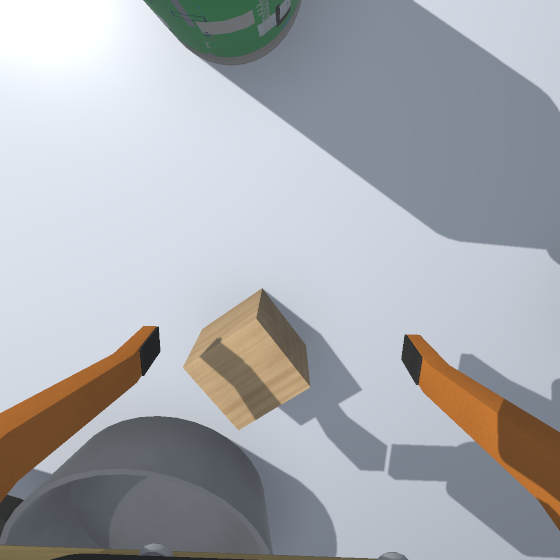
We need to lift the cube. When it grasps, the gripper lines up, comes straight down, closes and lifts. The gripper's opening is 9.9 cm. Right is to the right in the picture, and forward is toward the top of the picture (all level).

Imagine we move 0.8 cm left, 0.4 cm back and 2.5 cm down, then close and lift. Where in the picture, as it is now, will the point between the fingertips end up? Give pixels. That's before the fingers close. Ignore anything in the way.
(264, 326)

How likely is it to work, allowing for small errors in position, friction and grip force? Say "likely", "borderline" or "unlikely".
unlikely
